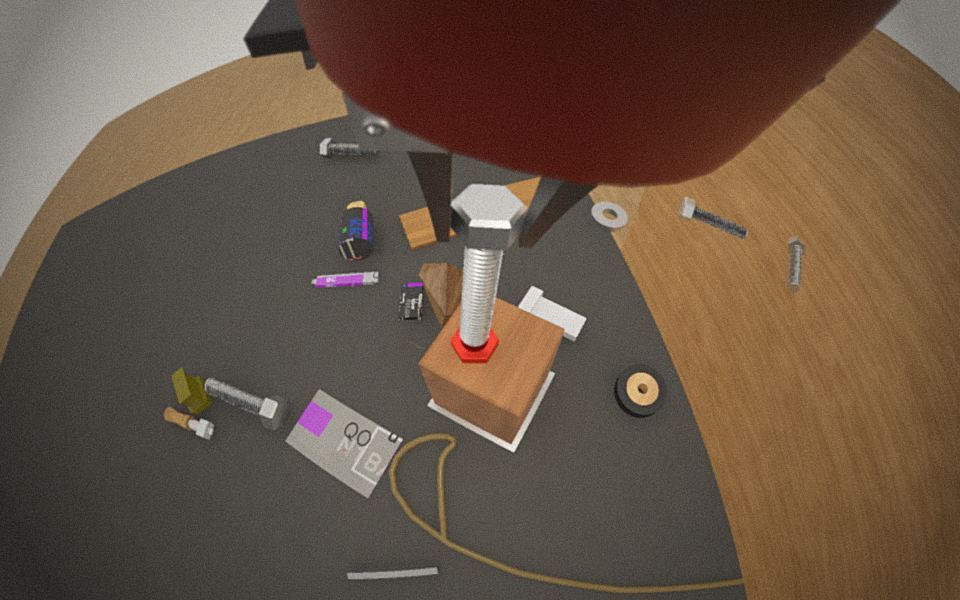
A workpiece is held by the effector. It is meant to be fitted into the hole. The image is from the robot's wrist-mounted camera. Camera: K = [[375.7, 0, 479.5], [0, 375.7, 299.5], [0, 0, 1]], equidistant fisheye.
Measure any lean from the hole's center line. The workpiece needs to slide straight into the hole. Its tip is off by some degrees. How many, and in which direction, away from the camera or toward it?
3.8 degrees, toward the camera.
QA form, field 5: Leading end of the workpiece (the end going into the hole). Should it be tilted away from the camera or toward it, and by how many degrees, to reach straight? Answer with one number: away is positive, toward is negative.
3.8°
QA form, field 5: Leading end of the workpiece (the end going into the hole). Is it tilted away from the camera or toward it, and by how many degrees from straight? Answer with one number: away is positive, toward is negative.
-3.8°
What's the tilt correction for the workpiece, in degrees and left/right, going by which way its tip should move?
5.6° right
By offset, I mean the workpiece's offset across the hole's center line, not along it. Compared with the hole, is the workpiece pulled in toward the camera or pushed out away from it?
Pulled in
